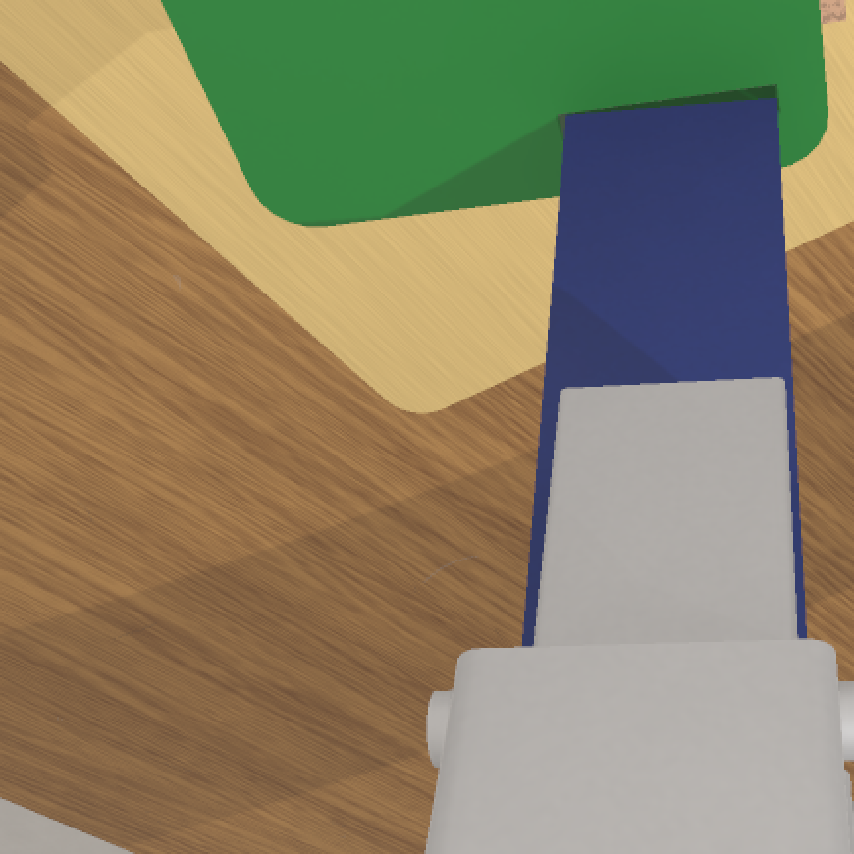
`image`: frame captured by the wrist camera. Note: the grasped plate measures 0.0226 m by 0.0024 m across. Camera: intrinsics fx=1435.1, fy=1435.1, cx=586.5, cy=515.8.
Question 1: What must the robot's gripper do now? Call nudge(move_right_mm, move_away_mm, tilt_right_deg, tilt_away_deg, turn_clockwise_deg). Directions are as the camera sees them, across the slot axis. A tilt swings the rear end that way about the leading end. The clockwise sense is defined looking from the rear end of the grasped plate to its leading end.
nudge(-0.4, 0.1, 0, -1, -4)

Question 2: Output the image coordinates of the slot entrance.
(667, 113)

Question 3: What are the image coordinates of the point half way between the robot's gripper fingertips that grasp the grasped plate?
(682, 482)

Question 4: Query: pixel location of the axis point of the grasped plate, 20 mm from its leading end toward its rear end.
(669, 242)

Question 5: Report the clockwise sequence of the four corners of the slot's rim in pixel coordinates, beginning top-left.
(557, 115), (775, 86), (778, 111), (564, 140)

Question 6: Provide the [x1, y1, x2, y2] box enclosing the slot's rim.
[557, 86, 778, 140]

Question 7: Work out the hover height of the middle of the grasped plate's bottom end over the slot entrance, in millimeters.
0.2

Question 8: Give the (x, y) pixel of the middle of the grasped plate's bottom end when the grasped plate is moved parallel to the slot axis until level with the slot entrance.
(671, 113)
